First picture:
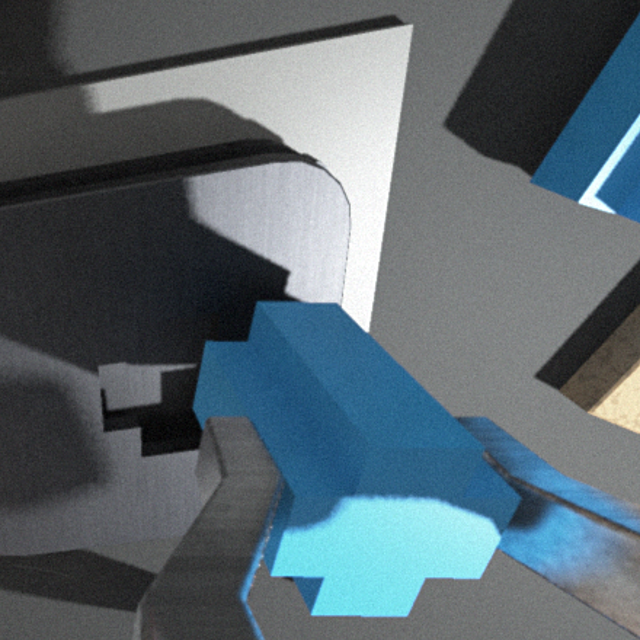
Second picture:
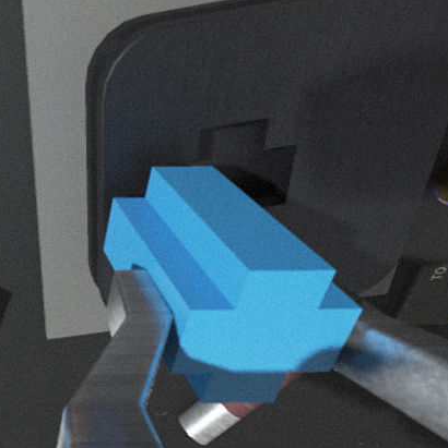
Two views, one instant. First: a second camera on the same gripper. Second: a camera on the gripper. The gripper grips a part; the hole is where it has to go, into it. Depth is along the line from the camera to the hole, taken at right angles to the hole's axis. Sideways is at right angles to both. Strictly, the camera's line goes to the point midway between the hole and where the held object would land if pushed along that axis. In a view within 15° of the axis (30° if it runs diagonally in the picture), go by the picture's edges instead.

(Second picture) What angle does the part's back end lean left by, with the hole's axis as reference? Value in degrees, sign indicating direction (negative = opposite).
0

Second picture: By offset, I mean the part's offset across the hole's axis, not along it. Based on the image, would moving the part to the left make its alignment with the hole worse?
Yes

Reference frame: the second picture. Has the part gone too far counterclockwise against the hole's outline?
No

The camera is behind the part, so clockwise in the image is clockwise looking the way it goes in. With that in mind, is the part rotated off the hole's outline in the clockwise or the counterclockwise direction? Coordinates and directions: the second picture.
It's rotated off in the clockwise direction.

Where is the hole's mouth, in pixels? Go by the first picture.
[177, 389]

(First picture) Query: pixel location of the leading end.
[277, 376]

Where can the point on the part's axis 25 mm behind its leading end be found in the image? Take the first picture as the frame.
[324, 444]

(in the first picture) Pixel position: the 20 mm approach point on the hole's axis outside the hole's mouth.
[201, 439]

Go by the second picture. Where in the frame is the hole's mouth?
[226, 185]

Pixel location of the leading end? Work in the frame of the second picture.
[167, 224]

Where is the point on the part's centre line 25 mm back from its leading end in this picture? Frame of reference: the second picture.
[207, 273]

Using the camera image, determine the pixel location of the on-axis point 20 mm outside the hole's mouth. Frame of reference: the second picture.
[263, 217]

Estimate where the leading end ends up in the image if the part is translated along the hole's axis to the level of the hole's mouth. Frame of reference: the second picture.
[157, 210]

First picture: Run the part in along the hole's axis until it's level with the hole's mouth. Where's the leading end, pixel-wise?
[264, 358]
